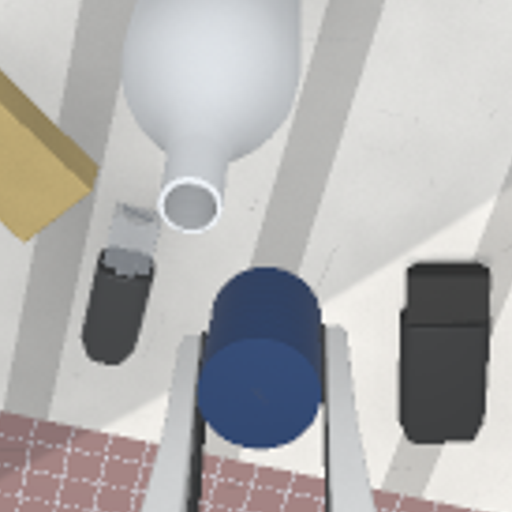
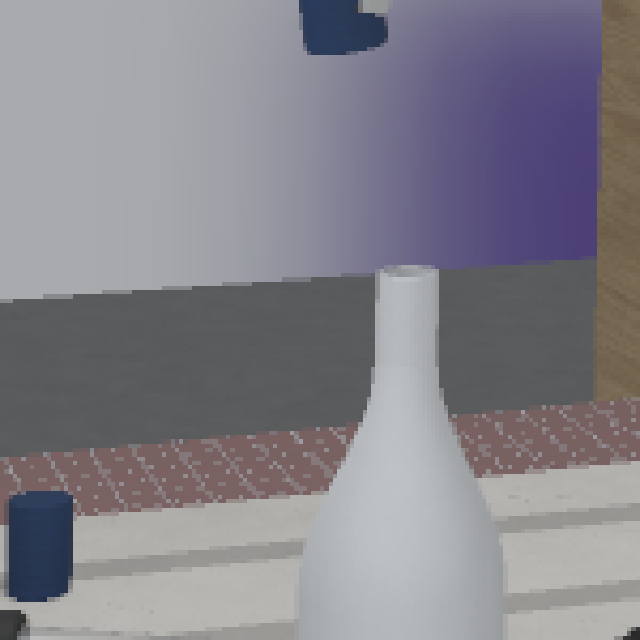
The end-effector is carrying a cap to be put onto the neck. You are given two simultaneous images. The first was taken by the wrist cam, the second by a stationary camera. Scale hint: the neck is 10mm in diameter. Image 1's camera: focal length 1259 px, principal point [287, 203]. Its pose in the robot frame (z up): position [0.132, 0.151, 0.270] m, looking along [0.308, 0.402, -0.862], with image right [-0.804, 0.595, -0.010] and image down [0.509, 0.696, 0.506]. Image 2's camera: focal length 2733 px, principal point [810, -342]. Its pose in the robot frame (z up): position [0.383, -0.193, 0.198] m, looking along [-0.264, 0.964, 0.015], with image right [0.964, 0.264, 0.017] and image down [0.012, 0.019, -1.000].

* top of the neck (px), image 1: [190, 206]
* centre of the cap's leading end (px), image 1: [266, 316]
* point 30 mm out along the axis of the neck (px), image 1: [172, 322]
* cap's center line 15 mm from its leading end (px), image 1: [261, 372]
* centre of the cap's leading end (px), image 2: [347, 45]
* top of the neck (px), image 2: [408, 271]
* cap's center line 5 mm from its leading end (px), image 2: [343, 15]
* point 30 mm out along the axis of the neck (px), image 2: [411, 86]
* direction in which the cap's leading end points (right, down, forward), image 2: [0.11, 0.99, 0.11]
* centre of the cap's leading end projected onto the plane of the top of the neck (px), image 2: [342, 261]
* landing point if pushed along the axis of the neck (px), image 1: [272, 177]
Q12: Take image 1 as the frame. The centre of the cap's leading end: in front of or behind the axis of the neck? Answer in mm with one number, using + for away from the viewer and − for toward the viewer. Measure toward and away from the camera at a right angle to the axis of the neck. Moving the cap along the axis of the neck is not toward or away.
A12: -6.4
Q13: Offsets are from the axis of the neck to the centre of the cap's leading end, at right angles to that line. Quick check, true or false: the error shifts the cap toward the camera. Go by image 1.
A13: True
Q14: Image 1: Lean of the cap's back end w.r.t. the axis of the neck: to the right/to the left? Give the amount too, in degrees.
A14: 2° left
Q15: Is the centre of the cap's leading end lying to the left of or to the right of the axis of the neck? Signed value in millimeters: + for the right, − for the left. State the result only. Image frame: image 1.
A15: 12.0
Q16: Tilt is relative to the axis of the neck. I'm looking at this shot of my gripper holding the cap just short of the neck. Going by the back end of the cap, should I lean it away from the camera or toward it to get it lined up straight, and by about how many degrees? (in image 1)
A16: Away from the camera, 10°
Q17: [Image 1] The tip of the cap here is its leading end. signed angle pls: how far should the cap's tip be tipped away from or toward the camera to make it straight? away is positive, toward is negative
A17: -10°
